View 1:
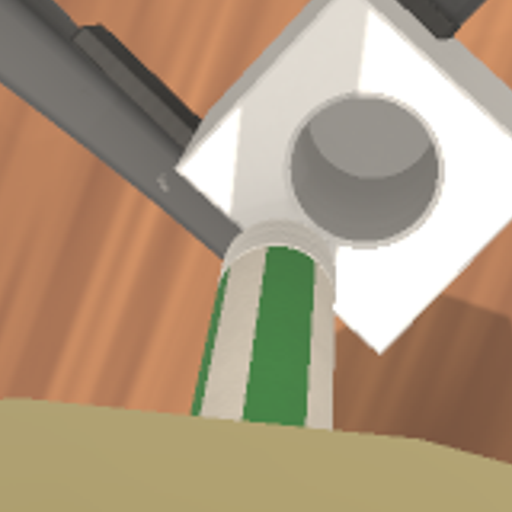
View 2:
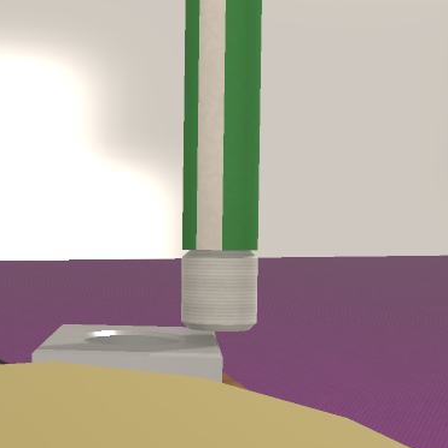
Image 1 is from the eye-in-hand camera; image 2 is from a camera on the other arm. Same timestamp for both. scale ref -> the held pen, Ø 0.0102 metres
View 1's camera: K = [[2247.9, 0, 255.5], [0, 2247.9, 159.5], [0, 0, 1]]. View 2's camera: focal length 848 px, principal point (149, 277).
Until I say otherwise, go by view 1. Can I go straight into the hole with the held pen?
No. Tilt the held pen's rear end 2 degrees left, pivoting on its leading end. Shift the held pen 0.75 cm right and 0.90 cm up in the image. Then slide it straight in.
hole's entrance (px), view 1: (363, 171)
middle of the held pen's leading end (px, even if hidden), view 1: (279, 271)
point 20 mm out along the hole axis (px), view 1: (356, 219)
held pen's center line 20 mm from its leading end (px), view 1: (271, 335)
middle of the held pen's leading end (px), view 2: (218, 328)
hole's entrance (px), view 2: (132, 337)
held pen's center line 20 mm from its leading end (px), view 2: (220, 180)
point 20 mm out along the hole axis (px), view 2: (134, 189)
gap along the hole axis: 0.14 cm
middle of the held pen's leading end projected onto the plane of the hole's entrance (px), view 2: (218, 339)
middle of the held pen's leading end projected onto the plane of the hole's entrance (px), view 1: (280, 267)
